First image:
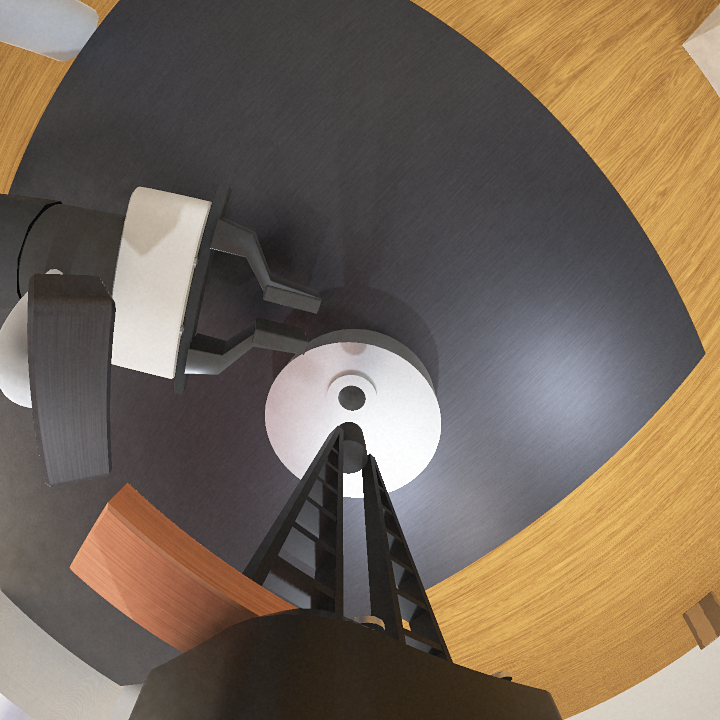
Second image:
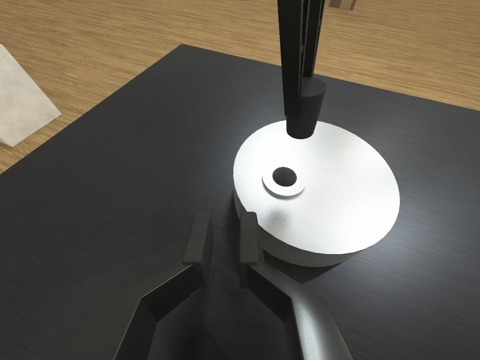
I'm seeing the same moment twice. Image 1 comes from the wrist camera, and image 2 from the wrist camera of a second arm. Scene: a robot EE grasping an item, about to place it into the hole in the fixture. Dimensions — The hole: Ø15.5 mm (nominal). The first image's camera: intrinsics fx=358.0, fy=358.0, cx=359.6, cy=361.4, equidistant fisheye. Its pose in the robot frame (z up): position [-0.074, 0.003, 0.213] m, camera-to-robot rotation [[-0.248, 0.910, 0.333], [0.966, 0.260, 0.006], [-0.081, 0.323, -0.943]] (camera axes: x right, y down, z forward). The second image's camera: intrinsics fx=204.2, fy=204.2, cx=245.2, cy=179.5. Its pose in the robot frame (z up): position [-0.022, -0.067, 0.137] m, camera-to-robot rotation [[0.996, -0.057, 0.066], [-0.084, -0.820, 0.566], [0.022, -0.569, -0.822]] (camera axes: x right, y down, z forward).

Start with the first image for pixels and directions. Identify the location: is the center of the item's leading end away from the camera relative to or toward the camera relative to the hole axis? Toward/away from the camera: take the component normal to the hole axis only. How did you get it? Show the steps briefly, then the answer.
The first image: leading end at (349, 434), hole at (351, 398)
The second image: leading end at (299, 130), hole at (284, 176)
Let g be the gap along the axis, d the offset away from the first image's camera, and s the offset to the right in the first image
s ≈ 2.7 mm
In the first image it looks 16.9 mm out along the axis: 0.43 g + 0.9 d - 0.01 s = 16.9
In the second image it looks 24.0 mm out along the axis: 0.61 g + 0.36 d + 0.71 s = 24.0
Solving: g = 35.0 mm, d = 2.1 mm
=> away
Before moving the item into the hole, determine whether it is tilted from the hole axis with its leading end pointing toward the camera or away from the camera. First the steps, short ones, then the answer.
Leading end at (349, 434)
20 mm back along its center line: (348, 454)
If it were straight, that would be at (343, 458)
The difference has a component of 4.3 px toward the camera
At about 1.94 px/mm, that's 4.3 / 1.94 = 2.2 mm
Its back end leans asin(2.2 / 20) = 6° that way, so its leading end points away from the camera
=> away
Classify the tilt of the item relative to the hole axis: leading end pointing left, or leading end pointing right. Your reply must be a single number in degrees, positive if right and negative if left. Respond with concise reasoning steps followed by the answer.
Leading end at (349, 434)
20 mm back along its center line: (348, 454)
If it were straight, that would be at (343, 458)
The difference has a component of 3.6 px right
At about 2.38 px/mm, that's 3.6 / 2.38 = 1.5 mm
Its back end leans asin(1.5 / 20) = 4° that way, so its leading end points left
=> -4
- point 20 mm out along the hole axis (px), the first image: (347, 414)
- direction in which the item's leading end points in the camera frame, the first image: [-0.02, -0.23, 0.97]
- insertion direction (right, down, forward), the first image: [0.08, -0.32, 0.94]
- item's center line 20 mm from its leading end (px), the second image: (305, 92)
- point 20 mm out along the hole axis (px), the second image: (291, 155)
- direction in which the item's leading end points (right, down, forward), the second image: [0.10, 0.62, 0.78]
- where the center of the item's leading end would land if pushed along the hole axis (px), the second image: (286, 172)
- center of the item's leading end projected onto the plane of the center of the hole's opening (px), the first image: (355, 402)
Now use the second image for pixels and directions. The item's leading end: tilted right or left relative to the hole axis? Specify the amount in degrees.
right, 8°
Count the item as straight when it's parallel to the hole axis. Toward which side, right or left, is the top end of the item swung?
left
